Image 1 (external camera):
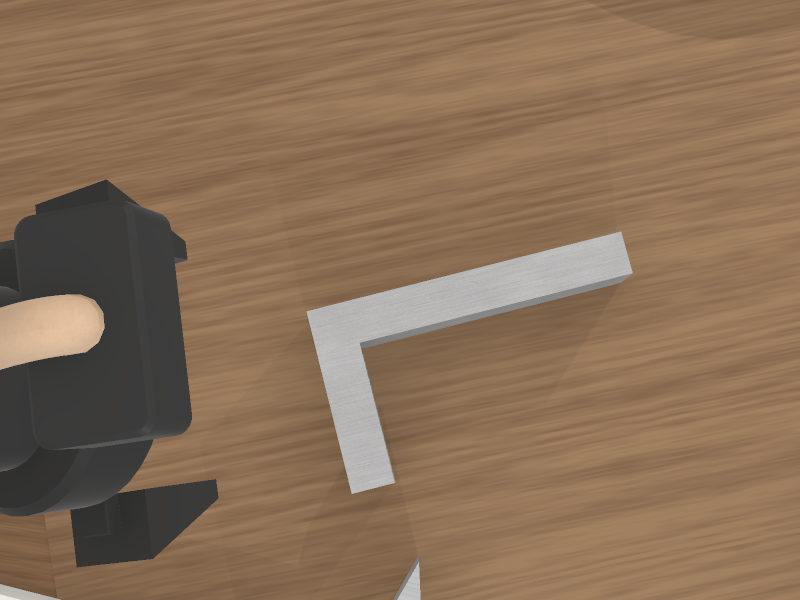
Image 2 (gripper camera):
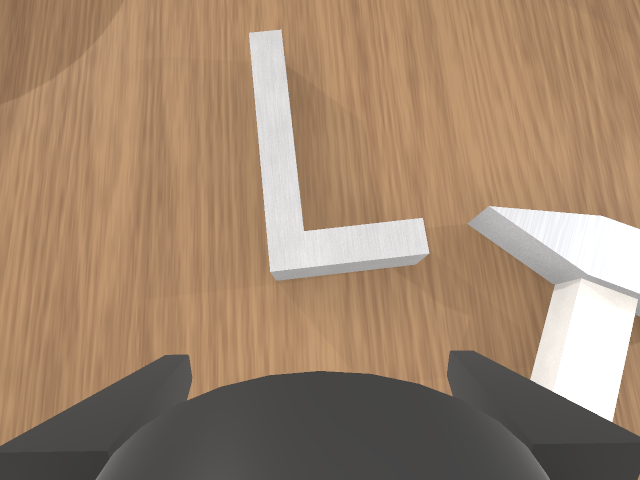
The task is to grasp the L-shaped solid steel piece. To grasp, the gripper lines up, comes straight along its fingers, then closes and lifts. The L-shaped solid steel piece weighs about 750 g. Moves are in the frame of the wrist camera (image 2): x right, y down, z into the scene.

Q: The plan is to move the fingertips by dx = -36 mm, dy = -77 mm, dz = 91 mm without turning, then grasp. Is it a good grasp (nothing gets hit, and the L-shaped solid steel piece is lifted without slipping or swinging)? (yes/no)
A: yes

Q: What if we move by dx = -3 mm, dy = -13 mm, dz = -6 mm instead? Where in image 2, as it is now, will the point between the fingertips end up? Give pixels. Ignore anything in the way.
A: [309, 325]

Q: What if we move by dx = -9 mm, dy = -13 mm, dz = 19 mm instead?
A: [292, 311]

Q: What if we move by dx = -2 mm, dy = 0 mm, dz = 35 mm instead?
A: [314, 337]

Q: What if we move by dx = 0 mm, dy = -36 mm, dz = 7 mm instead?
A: [319, 246]

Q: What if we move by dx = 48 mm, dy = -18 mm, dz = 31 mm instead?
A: [446, 293]

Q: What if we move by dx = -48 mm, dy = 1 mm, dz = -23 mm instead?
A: [128, 397]
